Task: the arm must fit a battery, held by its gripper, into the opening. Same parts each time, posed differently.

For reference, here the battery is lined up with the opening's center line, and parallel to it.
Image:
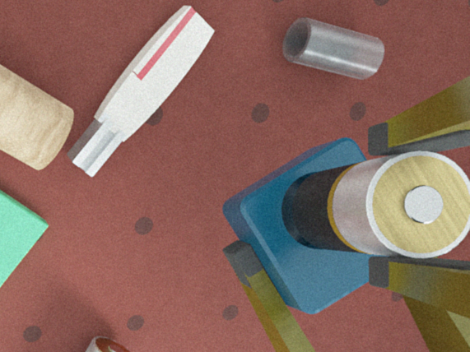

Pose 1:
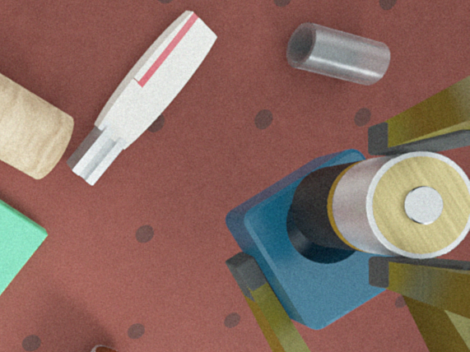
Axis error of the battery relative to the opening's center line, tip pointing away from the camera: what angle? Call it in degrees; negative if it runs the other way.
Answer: 0
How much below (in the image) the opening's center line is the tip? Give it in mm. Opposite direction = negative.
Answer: -6
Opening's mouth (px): [326, 223]

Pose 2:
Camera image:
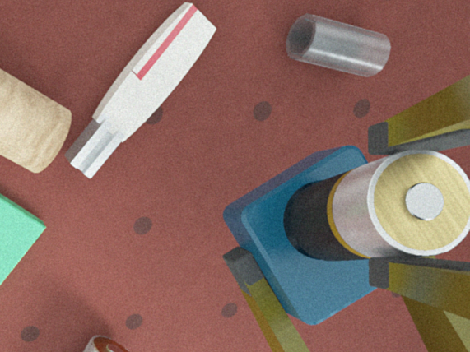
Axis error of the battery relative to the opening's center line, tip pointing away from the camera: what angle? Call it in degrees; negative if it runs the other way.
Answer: -1
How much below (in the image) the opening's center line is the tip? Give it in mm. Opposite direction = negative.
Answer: 0
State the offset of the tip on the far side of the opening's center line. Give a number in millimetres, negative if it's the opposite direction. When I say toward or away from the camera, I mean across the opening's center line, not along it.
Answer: 0
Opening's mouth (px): [323, 220]

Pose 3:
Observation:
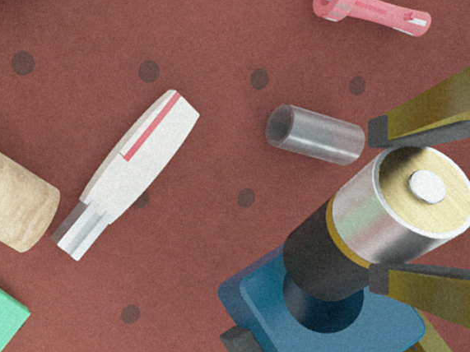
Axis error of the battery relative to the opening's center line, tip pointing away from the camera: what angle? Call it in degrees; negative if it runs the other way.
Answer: -7
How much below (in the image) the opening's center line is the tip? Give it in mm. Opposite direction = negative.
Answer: -9
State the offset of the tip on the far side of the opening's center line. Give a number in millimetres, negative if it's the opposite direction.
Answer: 0
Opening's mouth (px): [323, 291]
